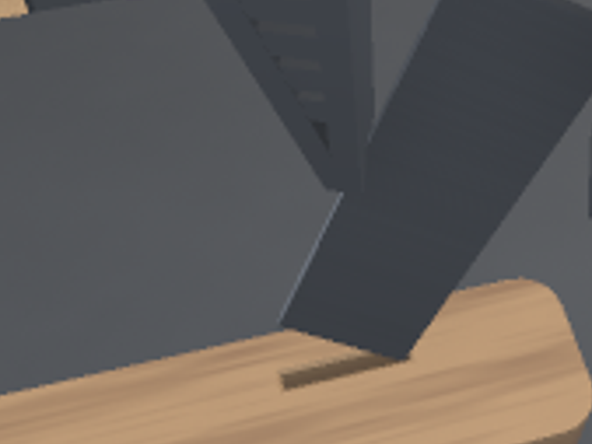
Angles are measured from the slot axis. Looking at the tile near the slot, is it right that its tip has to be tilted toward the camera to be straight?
No

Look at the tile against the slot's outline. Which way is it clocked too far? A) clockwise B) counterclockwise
A

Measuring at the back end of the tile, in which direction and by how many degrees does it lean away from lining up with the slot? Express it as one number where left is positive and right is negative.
-21.5°

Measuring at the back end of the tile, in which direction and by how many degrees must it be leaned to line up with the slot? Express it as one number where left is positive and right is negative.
+21.5°

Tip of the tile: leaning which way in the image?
Left
